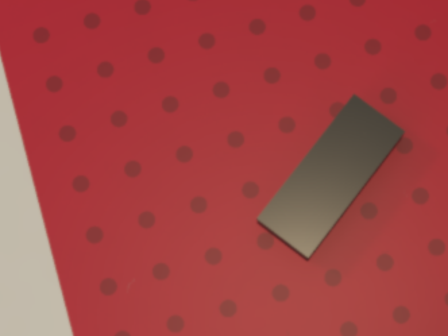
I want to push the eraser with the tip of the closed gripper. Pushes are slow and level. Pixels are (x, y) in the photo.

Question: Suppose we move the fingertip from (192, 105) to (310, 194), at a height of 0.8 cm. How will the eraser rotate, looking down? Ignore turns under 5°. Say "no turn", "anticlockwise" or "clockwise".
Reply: anticlockwise

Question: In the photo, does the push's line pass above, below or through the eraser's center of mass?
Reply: Below it

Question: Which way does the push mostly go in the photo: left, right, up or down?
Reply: right
